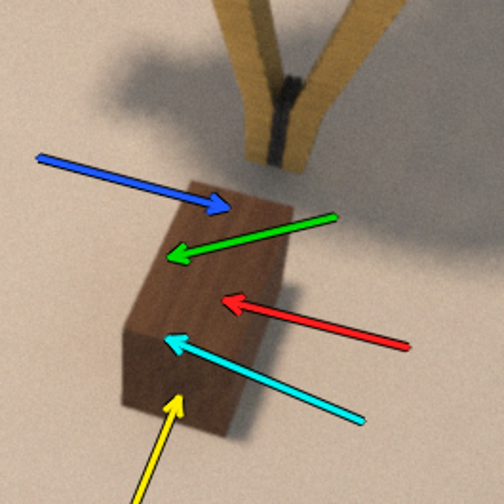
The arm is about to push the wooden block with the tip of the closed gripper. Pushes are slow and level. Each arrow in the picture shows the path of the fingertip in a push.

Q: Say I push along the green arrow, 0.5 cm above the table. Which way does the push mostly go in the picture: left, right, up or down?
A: left

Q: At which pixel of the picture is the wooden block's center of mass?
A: (207, 306)

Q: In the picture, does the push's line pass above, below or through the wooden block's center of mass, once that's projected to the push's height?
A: Above it

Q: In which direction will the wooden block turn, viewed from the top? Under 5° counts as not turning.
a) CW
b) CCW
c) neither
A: b
